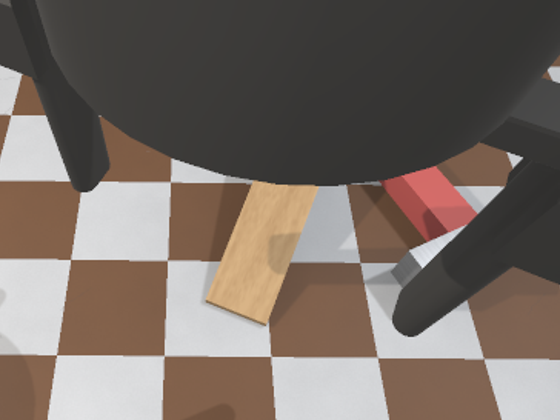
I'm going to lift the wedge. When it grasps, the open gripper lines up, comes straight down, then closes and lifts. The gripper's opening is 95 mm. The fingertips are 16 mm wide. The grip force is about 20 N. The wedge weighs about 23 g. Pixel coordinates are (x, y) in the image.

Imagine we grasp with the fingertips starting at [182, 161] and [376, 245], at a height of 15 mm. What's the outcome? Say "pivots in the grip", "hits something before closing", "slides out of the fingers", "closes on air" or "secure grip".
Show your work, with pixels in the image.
Way in: clear.
The fingers overlap it by 8 mm from their tips.
Width at the pads: 27 mm
Once gripped, the pads press on it head-on.
Weight: about 23 g
Center of mass: [277, 208], 0 mm horizontally from the middle of where it's gripped
The pads can hold that.
Answer: secure grip
